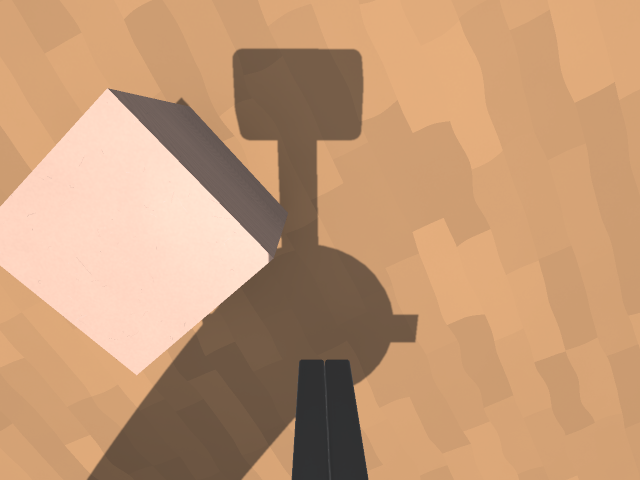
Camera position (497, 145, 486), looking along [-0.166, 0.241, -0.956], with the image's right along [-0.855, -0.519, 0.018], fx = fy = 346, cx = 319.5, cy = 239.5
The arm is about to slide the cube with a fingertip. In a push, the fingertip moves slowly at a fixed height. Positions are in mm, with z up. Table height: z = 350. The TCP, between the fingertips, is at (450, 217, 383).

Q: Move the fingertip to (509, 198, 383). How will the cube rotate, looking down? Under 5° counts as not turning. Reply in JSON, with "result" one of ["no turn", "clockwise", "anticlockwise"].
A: {"result": "no turn"}

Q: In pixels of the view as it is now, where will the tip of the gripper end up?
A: (196, 264)
